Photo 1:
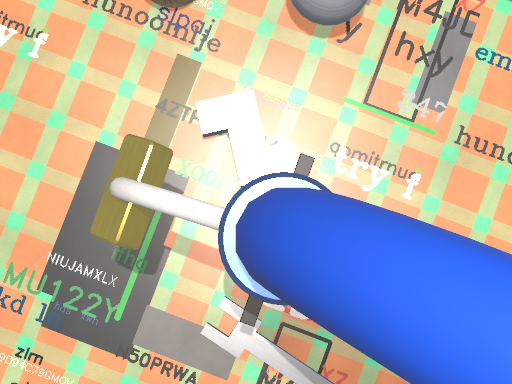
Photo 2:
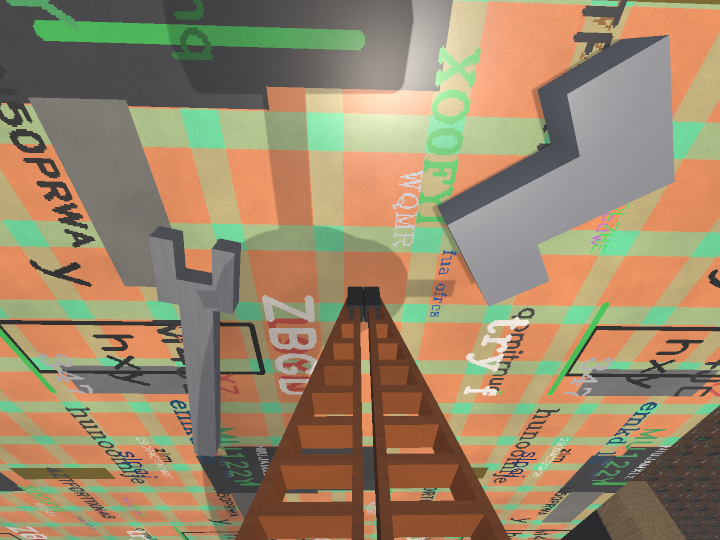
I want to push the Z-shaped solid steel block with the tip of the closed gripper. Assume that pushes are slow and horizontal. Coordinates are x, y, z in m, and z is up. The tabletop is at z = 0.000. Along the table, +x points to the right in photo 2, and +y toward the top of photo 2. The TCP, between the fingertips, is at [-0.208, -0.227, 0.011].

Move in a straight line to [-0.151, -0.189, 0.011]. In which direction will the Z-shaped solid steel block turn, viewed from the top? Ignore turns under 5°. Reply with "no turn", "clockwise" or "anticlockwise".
no turn
